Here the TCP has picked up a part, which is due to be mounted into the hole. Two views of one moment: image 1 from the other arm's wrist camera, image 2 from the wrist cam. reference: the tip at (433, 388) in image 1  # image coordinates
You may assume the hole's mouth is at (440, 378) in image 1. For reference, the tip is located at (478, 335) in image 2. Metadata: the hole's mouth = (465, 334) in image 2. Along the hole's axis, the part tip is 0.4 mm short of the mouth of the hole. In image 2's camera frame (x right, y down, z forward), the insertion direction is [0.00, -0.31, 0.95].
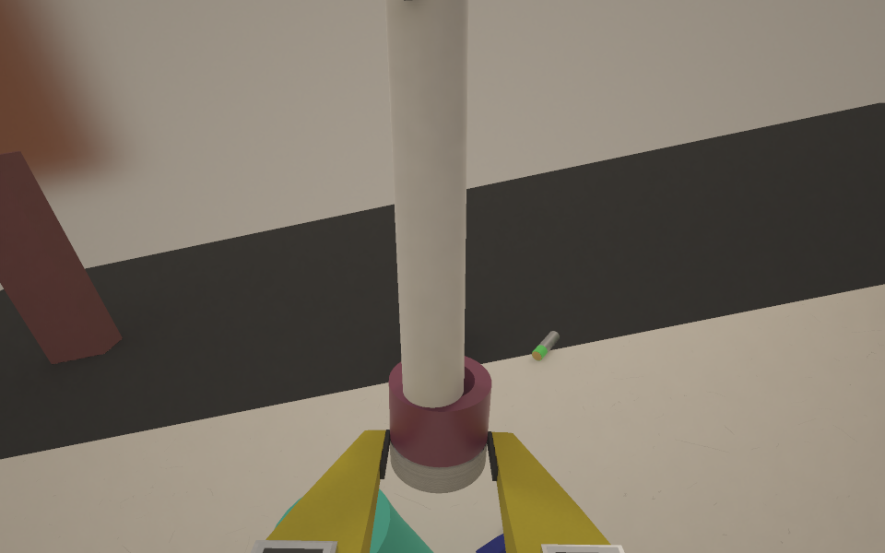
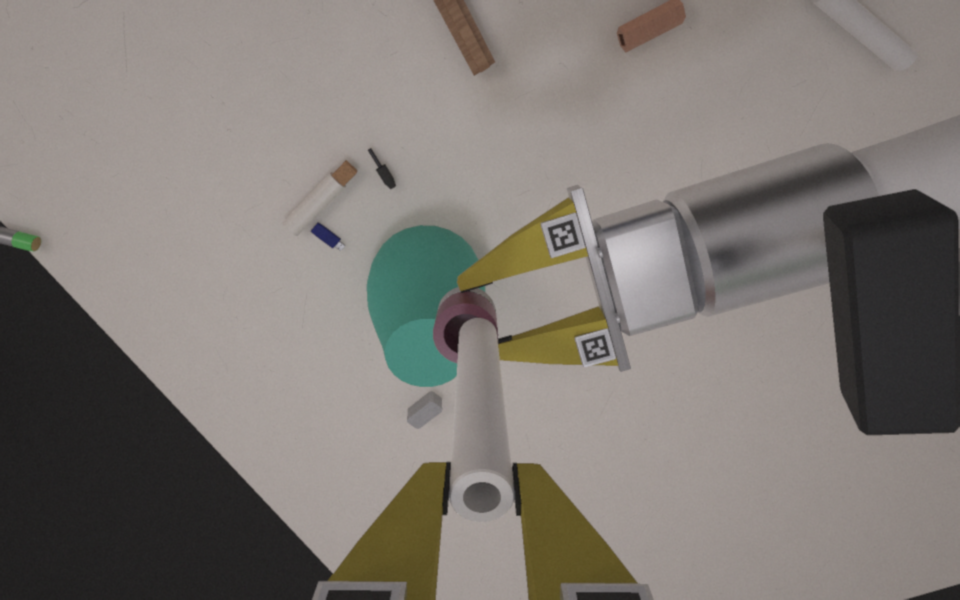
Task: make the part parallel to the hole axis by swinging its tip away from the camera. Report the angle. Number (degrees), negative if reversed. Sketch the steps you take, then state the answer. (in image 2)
If it were straight, the part would be seen about 22° from end-on
It's seen about 24° from end-on
Its tail end leans 24 - 22 = 2° further from the camera, so its tip points nearer to the camera
Answer: 2
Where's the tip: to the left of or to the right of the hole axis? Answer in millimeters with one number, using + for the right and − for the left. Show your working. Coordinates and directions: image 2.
Tip at (478, 335), hole at (465, 334)
Gap along the axis ≈ 0.4 mm
Pushed straight in, it lands at (478, 334)
Its miss has a component of 12.5 px to the right
Scale that way ≈ 2.08 px/mm
Offset = 12.5 / 2.08 = 6.0 mm
Answer: 6.0
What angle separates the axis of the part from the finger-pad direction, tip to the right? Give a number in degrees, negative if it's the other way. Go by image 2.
-1
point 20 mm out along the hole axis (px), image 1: (442, 320)
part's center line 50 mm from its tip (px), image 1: (430, 223)
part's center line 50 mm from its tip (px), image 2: (479, 387)
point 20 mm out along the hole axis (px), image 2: (464, 351)
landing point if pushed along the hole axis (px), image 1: (433, 389)
